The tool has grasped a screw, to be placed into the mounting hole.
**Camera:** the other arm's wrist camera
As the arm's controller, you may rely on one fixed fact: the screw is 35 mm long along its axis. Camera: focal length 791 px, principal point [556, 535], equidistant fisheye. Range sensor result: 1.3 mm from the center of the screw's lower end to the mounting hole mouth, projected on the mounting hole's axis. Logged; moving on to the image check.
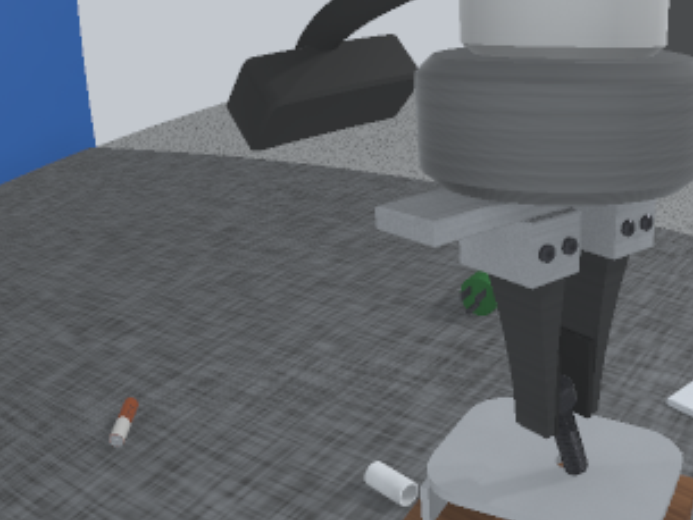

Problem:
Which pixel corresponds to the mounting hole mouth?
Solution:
[567, 460]
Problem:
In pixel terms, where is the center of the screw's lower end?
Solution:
[576, 467]
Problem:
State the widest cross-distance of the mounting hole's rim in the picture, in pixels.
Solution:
25
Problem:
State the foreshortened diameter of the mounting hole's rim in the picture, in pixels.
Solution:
15
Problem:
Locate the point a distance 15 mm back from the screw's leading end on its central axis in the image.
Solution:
[566, 433]
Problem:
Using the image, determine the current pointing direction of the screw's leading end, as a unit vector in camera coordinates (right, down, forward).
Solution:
[0.23, 0.65, 0.73]
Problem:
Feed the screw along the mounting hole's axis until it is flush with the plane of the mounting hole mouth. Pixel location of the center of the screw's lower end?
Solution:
[576, 470]
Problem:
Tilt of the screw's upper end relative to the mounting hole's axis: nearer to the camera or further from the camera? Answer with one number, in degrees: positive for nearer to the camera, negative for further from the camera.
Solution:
7
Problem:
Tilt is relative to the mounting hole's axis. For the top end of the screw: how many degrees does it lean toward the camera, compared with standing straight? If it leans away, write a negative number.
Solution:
+7°
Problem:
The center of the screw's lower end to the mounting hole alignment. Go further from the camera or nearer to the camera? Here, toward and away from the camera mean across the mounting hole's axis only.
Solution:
Further
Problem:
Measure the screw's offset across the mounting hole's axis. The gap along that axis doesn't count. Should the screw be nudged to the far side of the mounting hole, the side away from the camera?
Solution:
Yes
